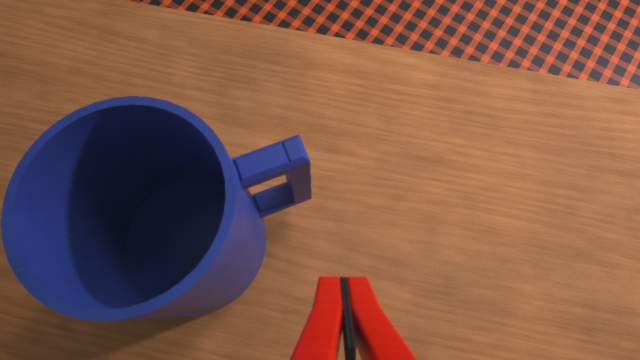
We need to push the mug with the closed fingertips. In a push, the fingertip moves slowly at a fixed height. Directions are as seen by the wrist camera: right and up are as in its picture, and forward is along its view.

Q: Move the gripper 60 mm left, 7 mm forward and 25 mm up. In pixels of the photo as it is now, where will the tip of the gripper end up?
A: (186, 218)

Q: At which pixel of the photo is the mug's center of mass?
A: (184, 223)

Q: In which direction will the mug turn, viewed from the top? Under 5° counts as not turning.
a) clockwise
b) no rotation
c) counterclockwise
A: b

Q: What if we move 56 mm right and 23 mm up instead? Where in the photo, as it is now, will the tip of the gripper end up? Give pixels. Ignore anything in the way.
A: (493, 227)

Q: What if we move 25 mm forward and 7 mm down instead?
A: (339, 290)

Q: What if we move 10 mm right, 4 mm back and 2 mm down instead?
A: (370, 296)
